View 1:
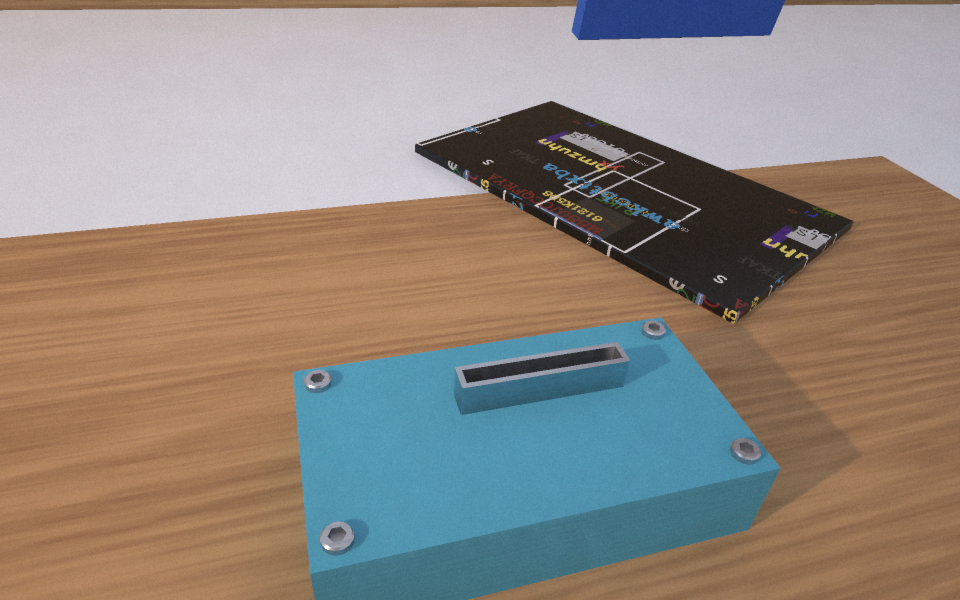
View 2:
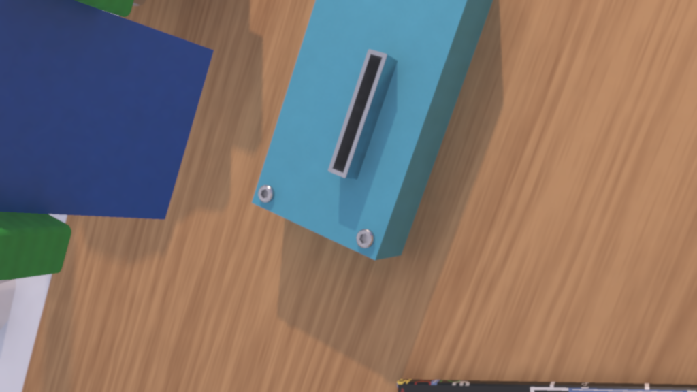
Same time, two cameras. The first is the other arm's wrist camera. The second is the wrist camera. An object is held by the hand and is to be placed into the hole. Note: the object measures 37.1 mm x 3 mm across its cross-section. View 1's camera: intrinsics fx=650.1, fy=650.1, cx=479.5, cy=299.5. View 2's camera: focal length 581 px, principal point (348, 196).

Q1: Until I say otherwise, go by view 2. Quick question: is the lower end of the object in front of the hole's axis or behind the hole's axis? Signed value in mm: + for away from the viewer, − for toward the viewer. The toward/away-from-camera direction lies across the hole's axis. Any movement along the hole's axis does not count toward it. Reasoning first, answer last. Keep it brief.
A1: View 2: leading end at (185, 134), hole at (356, 114)
View 1: leading end at (674, 34), hole at (544, 363)
Let g be the gap along the axis, d the offset away from view 2's camera, and s the offset downward in view 2
s ≈ 15.4 mm
In view 2 it looks 33.0 mm out along the axis: 0.46 g + 0.88 d - 0.08 s = 33.0
In view 1 it looks 59.2 mm out along the axis: 0.74 g - 0.57 d + 0.36 s = 59.2
Solving: g = 73.1 mm, d = 0.7 mm
Final answer: 0.7
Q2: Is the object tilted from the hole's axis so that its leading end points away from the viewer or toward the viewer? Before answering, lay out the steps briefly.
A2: If it were straight, the object would be seen about 43° from end-on
It's seen about 52° from end-on
Its back end leans 52 - 43 = 9° away from the viewer, so its leading end points toward the viewer
Final answer: toward
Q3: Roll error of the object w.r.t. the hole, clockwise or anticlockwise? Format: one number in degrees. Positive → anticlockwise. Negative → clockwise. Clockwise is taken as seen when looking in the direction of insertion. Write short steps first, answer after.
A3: Across its leading end, its midline runs from (161, 217) to (209, 48)
Matched to the hole, that would run from (161, 216) to (210, 49)
So it's rolled about 0°
Final answer: 0
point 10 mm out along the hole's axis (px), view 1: (549, 330)
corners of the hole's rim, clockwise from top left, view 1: (461, 370), (615, 346), (622, 357), (466, 383)
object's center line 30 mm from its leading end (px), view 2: (41, 106)
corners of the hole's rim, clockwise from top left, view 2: (370, 54), (382, 57), (343, 172), (332, 168)
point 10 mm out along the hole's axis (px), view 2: (342, 109)
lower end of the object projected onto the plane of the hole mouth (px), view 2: (344, 160)
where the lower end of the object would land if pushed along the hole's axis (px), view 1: (602, 351)
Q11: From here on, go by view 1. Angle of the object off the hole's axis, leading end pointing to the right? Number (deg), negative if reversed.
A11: -5
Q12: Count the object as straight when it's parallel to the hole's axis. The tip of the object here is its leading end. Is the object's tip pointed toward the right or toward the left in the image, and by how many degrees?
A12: Toward the left, 5°
